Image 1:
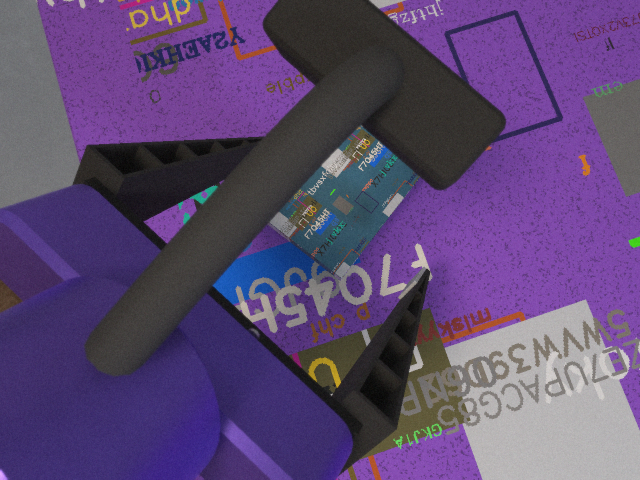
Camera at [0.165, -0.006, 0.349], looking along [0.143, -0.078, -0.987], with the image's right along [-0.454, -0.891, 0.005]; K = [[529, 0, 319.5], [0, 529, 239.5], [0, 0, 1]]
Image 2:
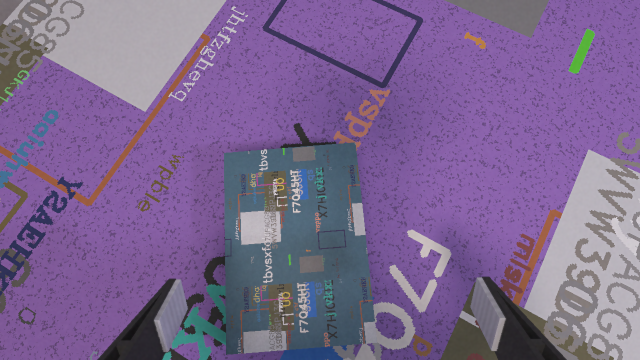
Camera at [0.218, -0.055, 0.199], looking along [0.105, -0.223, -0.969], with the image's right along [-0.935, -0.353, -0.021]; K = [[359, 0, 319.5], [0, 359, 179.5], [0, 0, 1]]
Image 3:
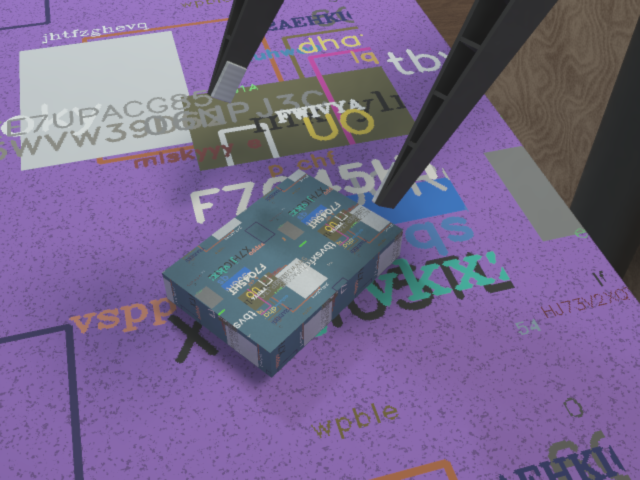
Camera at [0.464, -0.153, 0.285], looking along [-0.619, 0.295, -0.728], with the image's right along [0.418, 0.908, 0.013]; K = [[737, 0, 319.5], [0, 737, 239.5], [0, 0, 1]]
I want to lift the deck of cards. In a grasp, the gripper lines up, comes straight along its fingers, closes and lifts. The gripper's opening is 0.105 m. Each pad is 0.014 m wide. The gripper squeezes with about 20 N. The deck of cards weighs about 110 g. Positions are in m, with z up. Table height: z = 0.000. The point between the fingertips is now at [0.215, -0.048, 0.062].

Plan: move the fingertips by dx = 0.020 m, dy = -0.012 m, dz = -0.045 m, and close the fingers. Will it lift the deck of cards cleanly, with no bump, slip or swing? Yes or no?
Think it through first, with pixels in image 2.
Open fingertips: [194, 250] and [404, 249]
Their height above the table: 0.017 m
Way in: clear.
The fingers overlap it by 0.010 m from their tips.
Width at the pads: 0.070 m
Once gripped, the pads press on it about 5° from head-on.
Weight: about 110 g
Center of mass: [296, 242]
The pads can hold that.
Answer: Yes

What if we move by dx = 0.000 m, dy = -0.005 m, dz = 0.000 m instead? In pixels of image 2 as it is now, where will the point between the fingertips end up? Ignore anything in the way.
[332, 280]

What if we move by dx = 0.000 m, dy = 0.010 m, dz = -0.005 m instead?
[318, 318]
